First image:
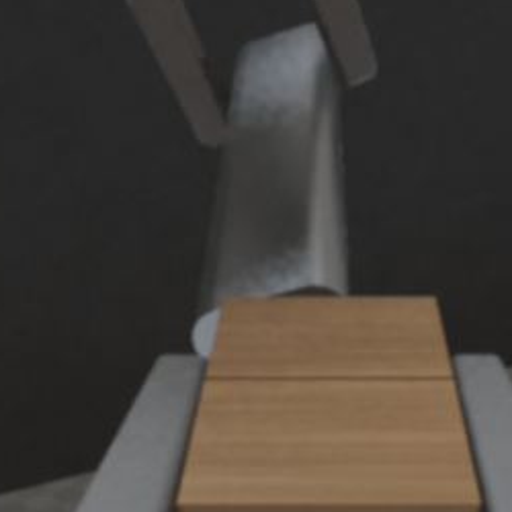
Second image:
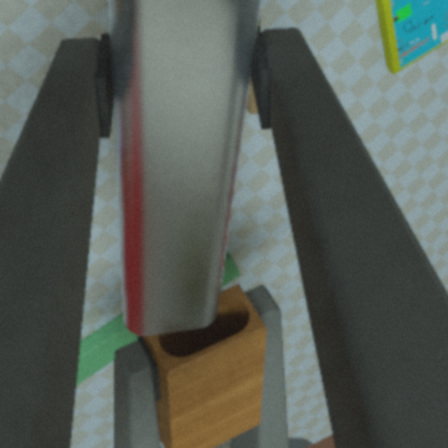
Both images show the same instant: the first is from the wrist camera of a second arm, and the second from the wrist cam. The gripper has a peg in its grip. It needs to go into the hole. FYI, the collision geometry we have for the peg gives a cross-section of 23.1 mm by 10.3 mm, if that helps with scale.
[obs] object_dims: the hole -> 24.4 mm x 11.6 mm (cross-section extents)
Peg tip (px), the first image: (271, 327)
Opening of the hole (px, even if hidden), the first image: (329, 347)
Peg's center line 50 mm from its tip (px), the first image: (279, 178)
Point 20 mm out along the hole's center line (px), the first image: (329, 292)
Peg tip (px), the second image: (170, 311)
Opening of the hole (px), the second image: (204, 326)
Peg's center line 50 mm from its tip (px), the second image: (176, 203)
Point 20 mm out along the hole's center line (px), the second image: (203, 279)
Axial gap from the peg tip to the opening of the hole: 10.1 mm
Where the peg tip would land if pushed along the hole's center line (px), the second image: (172, 334)
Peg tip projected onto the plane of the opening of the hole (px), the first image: (267, 357)
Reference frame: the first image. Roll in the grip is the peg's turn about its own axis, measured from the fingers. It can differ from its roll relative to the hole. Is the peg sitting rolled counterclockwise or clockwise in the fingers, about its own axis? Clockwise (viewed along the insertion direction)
Counterclockwise
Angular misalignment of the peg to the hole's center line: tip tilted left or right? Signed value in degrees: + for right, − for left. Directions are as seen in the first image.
1
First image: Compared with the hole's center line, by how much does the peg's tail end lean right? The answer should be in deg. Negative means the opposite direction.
-1
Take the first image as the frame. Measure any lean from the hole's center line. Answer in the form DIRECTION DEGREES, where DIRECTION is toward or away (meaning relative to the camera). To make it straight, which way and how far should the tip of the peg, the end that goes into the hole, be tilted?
toward 9
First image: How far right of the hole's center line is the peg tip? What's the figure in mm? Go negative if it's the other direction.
-8.2
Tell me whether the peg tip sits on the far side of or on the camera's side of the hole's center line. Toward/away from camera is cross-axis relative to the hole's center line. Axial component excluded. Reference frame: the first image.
Far side
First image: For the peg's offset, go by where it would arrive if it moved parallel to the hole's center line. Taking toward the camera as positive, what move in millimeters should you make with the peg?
2.1 mm
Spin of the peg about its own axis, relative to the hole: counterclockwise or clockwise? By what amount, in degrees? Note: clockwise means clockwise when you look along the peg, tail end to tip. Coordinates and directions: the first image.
Clockwise, 17°
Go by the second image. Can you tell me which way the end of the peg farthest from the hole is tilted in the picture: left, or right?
Right
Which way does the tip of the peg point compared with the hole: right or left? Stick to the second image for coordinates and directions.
Left
